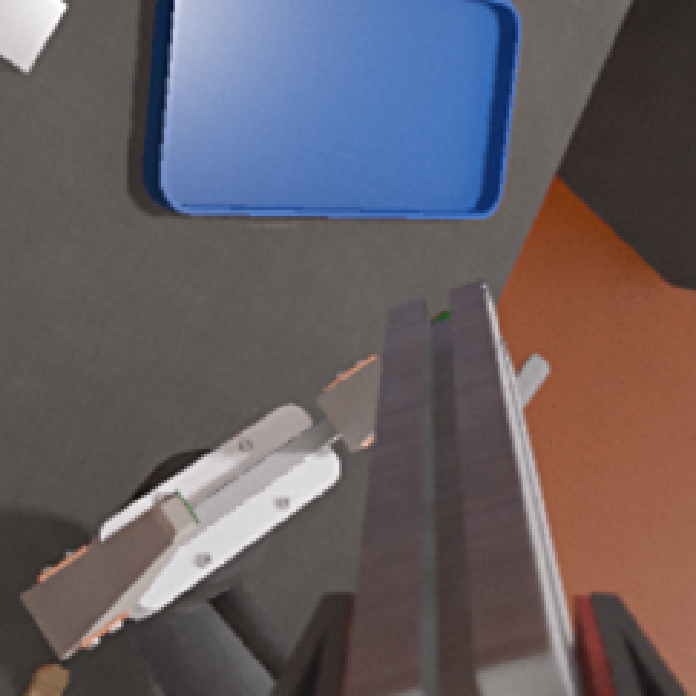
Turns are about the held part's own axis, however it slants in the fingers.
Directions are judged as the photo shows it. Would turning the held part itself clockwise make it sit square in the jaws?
yes
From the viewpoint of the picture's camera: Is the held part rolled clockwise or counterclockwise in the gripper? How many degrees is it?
18° counterclockwise
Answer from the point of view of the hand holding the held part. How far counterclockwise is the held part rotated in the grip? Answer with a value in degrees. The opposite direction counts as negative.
18
